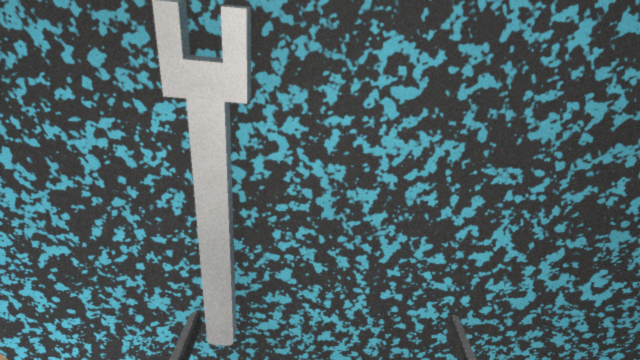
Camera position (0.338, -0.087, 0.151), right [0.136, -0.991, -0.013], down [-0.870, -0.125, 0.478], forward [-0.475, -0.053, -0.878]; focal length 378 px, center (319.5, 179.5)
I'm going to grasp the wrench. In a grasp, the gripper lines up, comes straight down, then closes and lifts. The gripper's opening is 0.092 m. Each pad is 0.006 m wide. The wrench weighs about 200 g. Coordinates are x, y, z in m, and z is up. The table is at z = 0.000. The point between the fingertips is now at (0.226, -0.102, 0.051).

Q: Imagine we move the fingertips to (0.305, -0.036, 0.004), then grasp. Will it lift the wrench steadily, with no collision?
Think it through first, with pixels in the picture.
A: Open fingertips: (56, 52) and (300, 53)
Their height above the table: 0.004 m
Way in: clear.
The fingers overlap it by 0.005 m from their tips.
Width at the pads: 0.032 m
Once gripped, the pads press on it head-on.
Weight: about 200 g
Center of mass: (214, 196), 0.062 m horizontally from the middle of where it's gripped
The pads can hold that.
Answer: Yes

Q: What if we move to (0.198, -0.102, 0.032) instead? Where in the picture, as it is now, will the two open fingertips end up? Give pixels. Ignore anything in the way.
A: (213, 327) and (416, 330)

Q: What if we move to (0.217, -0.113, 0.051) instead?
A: (229, 335) and (466, 338)

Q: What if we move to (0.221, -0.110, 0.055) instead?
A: (217, 336) and (464, 339)
